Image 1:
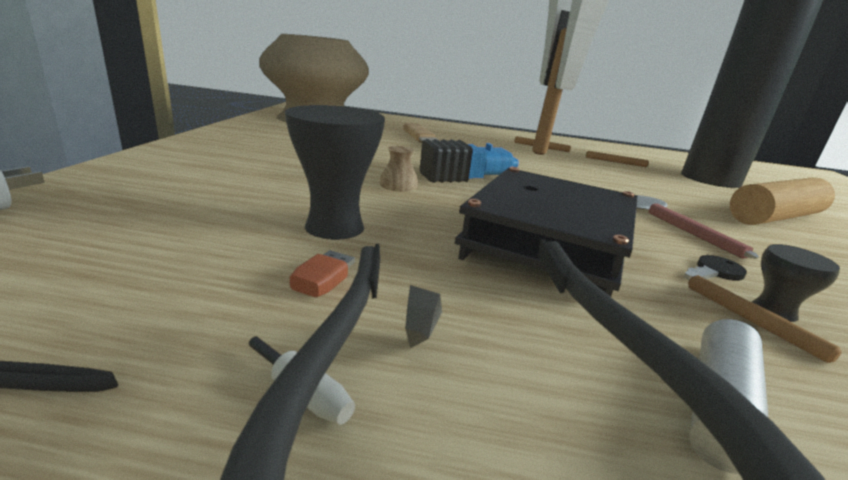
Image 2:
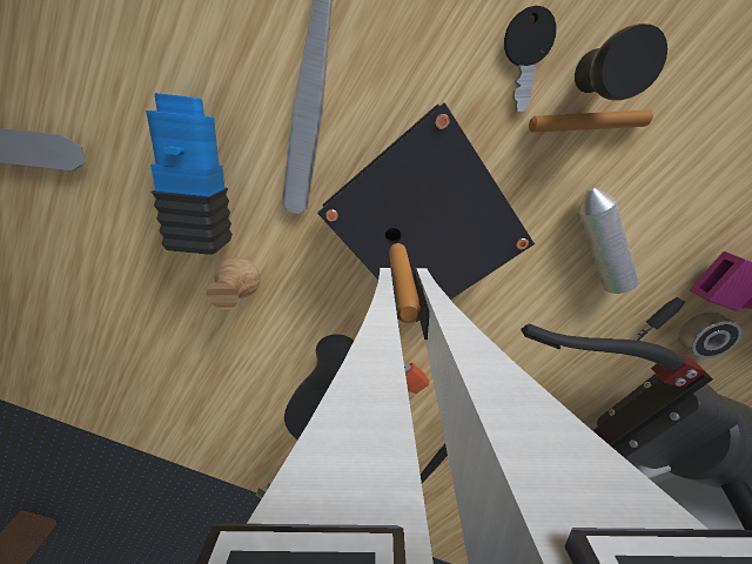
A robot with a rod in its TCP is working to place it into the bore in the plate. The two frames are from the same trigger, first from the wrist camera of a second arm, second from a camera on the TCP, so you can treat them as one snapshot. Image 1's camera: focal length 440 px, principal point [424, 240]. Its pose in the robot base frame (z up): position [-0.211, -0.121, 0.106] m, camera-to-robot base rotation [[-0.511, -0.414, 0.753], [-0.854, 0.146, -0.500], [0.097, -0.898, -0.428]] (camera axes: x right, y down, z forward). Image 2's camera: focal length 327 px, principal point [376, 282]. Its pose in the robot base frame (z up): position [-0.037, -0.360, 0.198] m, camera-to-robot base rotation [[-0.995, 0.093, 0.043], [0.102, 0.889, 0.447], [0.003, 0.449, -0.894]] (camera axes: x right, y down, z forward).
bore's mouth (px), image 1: [530, 188]
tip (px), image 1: [538, 153]
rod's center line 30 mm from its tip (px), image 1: [552, 97]
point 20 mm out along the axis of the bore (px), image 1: [538, 153]
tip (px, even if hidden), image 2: [397, 250]
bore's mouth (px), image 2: [393, 235]
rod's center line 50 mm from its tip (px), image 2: [405, 296]
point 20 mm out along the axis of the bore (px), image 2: [395, 249]
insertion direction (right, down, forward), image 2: [0.00, -0.45, 0.89]
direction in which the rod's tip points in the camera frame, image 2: [0.00, -0.40, 0.92]
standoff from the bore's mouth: 20 mm
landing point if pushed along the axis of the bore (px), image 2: [395, 236]
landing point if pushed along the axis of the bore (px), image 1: [531, 189]
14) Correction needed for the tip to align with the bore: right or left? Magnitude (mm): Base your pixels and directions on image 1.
0 mm
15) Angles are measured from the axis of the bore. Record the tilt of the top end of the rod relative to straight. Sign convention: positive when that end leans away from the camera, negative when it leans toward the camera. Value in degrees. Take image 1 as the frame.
3°
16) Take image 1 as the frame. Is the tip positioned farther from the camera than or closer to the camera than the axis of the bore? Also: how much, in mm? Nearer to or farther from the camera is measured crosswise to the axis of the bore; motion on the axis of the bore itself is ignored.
closer, 1 mm
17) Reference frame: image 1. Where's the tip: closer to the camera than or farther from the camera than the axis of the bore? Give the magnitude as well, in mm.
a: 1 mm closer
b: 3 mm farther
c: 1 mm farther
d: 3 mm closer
a
